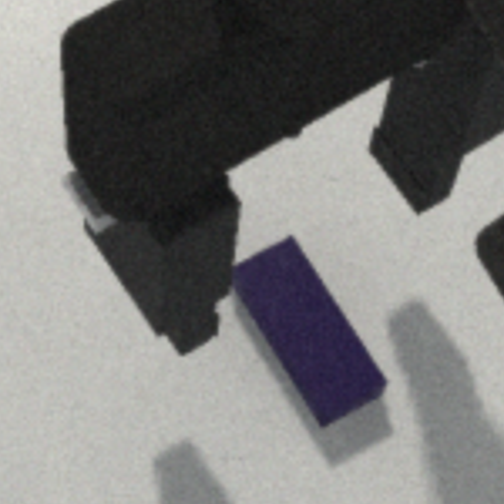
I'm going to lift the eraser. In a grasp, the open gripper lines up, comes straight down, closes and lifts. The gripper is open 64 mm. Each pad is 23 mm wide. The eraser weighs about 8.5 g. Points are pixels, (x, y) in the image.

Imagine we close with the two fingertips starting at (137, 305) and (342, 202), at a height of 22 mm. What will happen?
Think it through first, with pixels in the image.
Way in: clear.
Between the pads: nothing. They close 11 mm short of it.
Answer: The fingers miss it, and close on air.
